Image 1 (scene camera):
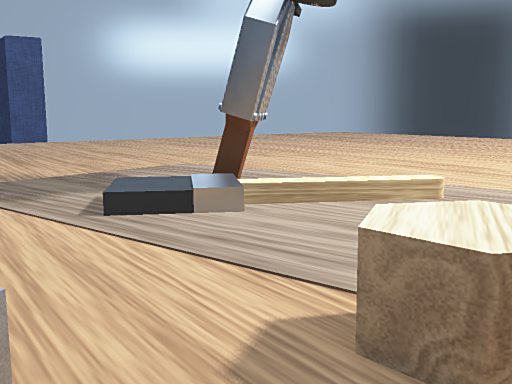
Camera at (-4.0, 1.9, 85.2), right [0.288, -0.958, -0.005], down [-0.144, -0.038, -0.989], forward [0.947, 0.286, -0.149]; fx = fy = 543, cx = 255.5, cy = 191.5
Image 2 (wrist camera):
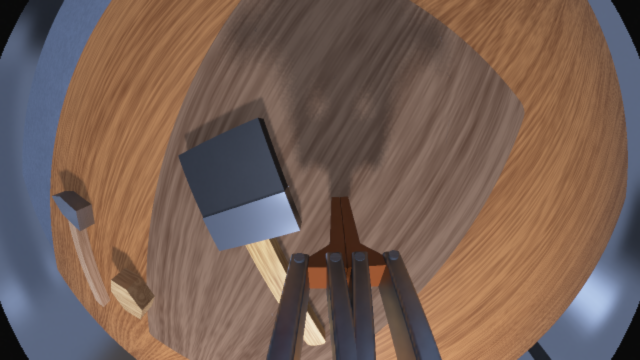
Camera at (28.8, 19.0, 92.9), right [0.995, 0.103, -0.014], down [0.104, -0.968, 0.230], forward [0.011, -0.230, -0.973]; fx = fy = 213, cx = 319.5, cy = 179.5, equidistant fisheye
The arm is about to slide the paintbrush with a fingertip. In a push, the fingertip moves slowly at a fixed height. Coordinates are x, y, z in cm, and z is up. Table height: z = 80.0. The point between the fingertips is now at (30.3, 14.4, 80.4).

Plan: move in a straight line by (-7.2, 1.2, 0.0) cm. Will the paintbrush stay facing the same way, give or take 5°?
No.

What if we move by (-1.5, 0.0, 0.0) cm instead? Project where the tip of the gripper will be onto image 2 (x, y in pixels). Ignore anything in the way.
(315, 205)

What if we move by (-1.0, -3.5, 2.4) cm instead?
(316, 275)

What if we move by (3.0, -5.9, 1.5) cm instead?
(370, 296)

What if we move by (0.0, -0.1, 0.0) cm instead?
(339, 209)

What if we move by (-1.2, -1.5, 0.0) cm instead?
(318, 228)
